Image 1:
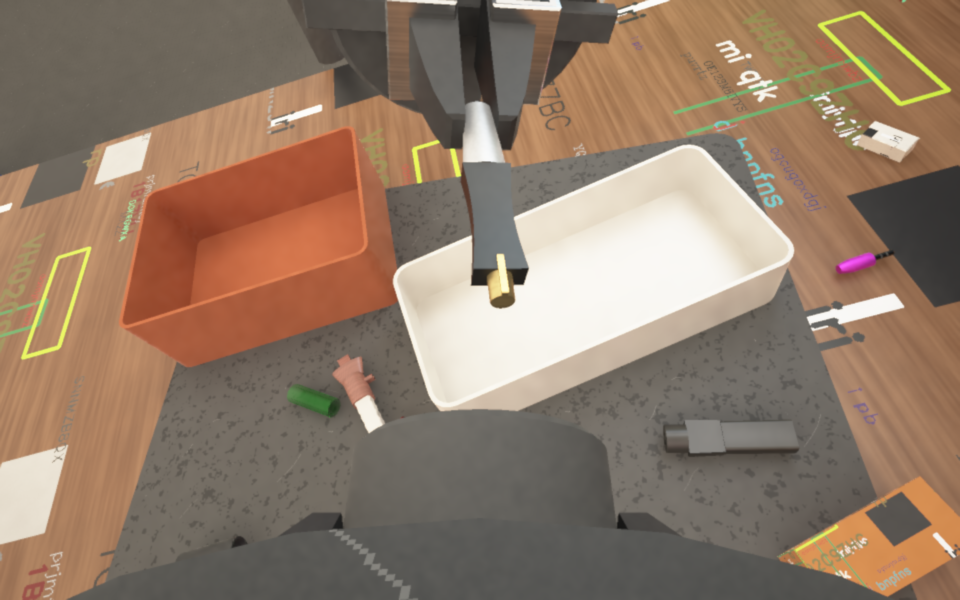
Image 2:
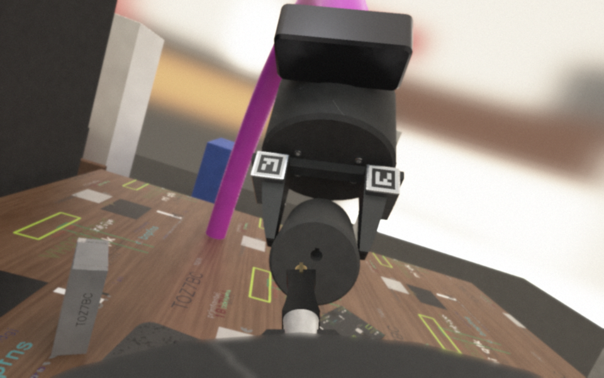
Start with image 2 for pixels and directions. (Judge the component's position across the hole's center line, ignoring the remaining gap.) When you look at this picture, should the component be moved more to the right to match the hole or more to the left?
right

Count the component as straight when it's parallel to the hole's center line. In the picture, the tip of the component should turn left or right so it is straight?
right

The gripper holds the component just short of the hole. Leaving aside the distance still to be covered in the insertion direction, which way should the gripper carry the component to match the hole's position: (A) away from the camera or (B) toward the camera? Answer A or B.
A

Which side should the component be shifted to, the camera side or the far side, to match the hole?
The far side, 2.4 mm.
